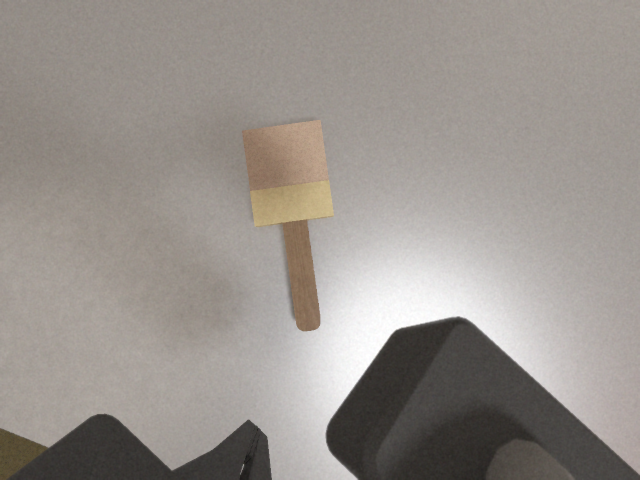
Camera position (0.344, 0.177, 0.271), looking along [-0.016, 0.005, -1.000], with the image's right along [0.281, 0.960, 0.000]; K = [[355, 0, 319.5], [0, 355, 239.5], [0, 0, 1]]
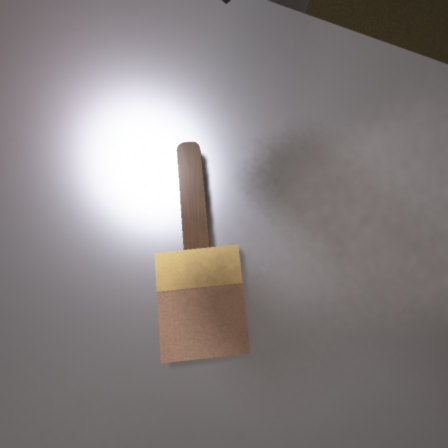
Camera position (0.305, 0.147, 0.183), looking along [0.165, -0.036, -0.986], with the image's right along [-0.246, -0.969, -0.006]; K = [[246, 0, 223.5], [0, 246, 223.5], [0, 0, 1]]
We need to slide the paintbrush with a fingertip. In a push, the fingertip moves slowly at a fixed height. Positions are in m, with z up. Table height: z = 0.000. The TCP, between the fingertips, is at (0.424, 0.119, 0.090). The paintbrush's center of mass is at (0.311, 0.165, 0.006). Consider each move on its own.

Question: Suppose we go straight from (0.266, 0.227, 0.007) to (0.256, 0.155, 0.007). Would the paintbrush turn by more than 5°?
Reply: Yes

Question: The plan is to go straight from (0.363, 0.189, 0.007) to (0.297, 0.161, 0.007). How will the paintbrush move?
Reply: It slides along with almost no turn.

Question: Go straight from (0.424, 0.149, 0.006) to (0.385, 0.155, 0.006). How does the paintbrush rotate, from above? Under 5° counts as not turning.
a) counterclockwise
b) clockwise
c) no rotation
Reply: c

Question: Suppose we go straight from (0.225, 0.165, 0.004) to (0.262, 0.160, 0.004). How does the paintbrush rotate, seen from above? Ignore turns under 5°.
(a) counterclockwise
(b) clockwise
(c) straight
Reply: c

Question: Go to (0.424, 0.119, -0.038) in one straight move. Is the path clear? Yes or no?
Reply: No
